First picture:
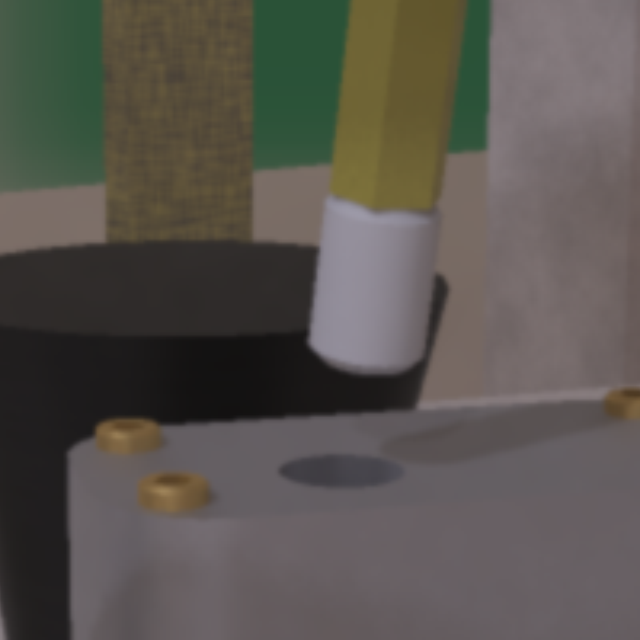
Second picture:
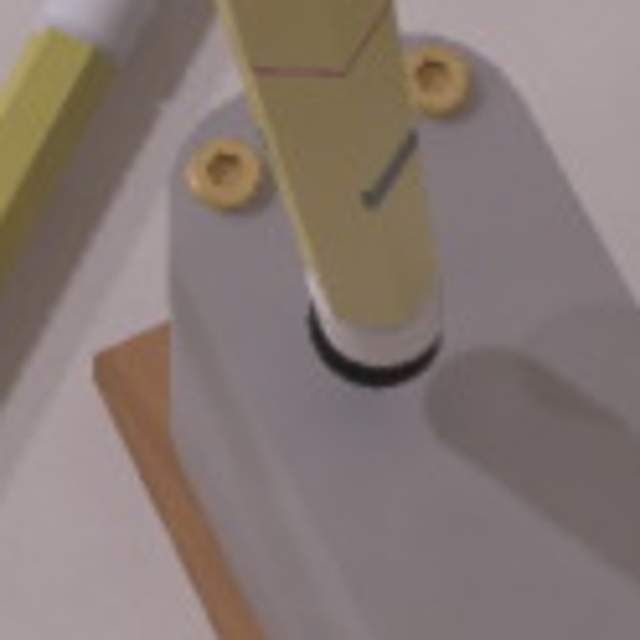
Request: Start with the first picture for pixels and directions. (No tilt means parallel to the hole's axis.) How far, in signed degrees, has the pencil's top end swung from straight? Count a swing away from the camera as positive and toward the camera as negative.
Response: -7°

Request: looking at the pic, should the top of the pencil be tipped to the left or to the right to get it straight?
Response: left

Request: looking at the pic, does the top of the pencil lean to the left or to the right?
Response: right

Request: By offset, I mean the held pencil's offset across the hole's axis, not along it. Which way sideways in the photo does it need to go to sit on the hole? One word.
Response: left

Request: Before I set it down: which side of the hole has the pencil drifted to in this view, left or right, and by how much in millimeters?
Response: Right, 1.7 millimeters

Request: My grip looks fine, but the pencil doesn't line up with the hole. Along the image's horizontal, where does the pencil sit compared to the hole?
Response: To the right of it.
